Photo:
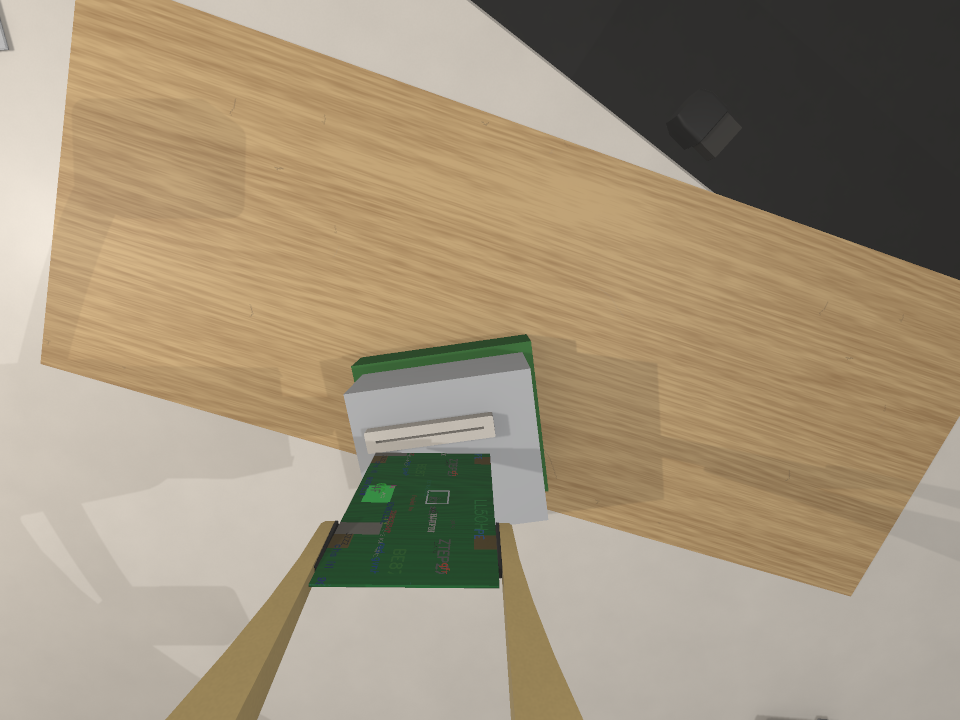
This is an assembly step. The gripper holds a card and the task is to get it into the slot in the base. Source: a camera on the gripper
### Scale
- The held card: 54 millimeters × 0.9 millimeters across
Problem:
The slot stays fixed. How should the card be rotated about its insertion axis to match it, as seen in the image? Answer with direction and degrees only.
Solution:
counterclockwise 9 degrees
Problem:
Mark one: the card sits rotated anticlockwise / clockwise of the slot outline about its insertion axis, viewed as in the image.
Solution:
clockwise
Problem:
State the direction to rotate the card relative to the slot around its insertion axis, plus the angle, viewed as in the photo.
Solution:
counterclockwise, 9°
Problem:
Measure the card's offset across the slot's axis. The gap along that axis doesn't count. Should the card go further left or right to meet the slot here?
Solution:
left
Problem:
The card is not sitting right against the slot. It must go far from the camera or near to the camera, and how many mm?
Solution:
Near to the camera, by 4.1 mm.
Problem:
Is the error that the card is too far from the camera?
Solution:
Yes
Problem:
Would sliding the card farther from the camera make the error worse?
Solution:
Yes
